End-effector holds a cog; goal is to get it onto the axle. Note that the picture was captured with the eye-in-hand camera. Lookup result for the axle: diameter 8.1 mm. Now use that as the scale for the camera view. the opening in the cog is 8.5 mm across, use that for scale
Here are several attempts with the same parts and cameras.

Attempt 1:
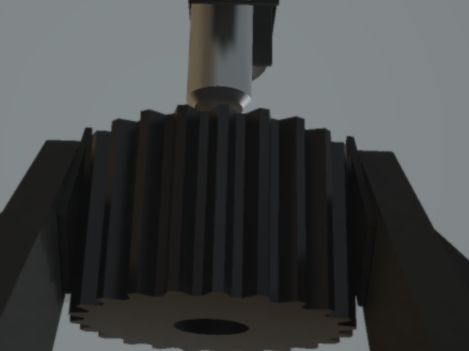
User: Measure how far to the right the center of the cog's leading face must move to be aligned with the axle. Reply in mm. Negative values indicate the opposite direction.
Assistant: 0
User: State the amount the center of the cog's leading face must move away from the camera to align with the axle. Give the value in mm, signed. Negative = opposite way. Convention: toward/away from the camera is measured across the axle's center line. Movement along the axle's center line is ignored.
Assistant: 0
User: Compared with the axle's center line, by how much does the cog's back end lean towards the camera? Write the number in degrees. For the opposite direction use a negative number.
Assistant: 0
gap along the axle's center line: 7 mm

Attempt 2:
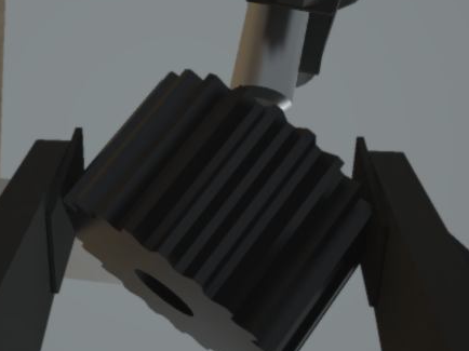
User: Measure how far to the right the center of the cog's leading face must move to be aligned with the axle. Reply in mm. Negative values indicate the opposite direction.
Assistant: -2
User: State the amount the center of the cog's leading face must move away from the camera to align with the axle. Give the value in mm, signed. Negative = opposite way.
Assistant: 1
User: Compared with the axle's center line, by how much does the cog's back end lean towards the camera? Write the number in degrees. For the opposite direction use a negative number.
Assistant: -1
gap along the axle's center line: 8 mm

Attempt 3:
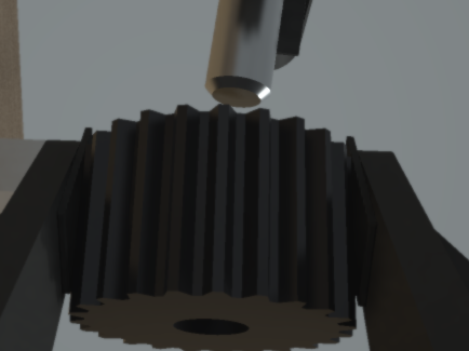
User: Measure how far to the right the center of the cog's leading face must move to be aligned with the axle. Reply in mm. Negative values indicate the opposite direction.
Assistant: 1
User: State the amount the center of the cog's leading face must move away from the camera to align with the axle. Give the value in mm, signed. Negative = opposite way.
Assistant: -1
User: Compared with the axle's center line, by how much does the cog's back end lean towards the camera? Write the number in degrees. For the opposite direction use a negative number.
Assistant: 4
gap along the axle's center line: 8 mm

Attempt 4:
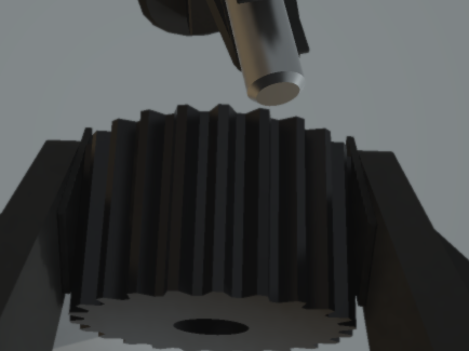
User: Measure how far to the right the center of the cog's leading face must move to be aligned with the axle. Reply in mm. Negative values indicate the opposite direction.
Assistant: 10
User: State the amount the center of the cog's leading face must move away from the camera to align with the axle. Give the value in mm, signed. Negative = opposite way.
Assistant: 9
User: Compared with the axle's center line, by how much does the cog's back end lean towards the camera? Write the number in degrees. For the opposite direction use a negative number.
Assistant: -2
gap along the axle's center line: 13 mm

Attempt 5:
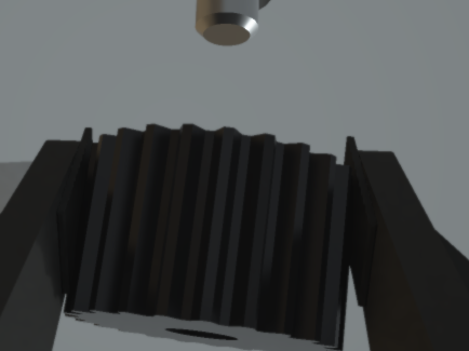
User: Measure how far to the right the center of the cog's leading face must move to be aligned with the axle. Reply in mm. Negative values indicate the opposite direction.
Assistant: 0
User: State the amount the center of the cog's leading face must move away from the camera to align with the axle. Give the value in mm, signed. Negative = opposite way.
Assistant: 0
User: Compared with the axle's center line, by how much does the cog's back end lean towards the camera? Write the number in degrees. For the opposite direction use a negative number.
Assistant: -4
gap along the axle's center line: 18 mm

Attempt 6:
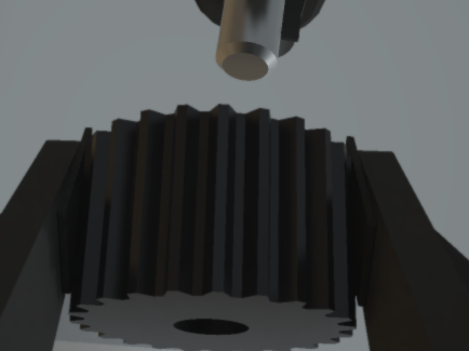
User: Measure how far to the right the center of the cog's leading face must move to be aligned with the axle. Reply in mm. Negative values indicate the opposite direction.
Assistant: 2
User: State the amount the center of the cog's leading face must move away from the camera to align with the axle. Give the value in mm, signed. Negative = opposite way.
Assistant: 1
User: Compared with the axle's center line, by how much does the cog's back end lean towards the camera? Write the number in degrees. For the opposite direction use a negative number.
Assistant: -7
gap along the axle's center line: 15 mm
